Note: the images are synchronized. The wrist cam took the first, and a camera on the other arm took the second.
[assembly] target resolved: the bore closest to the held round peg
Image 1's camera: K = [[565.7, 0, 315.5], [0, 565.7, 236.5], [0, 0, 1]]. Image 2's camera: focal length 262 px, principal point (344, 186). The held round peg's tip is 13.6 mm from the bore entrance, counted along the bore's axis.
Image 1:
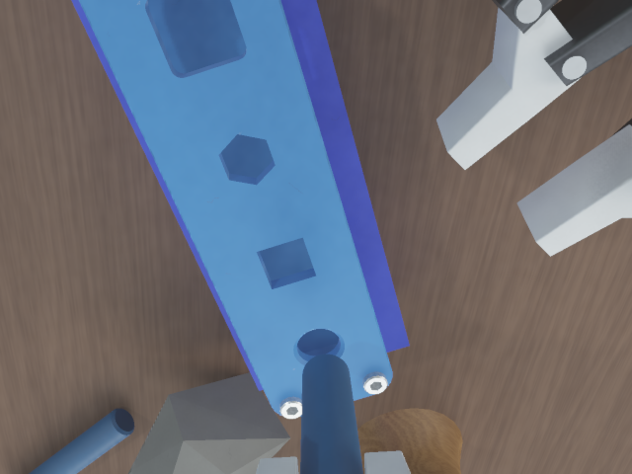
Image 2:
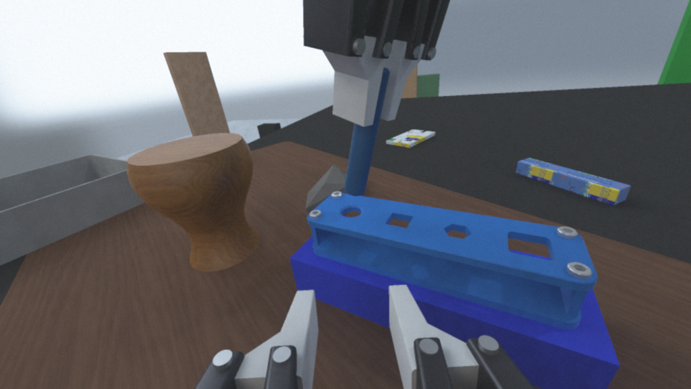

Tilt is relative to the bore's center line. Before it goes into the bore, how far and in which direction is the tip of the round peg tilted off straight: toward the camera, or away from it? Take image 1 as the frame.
14° away from the camera
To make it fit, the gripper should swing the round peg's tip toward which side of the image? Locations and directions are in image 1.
Left
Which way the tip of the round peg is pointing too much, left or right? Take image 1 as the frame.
It points too much to the right.
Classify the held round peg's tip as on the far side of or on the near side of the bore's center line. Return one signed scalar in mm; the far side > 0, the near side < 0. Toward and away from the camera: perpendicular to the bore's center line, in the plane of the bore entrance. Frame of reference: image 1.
-3.9
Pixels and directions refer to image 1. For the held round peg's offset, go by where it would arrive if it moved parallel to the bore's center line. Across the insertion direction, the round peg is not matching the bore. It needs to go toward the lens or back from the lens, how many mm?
Back from the lens, 3.9 mm.
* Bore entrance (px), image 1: (319, 348)
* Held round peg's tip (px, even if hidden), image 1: (325, 373)
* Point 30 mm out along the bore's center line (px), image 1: (335, 439)
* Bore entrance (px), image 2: (351, 210)
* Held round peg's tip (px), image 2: (354, 191)
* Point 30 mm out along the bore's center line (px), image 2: (346, 161)
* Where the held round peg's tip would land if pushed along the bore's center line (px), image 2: (356, 213)
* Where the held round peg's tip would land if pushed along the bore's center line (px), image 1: (319, 336)
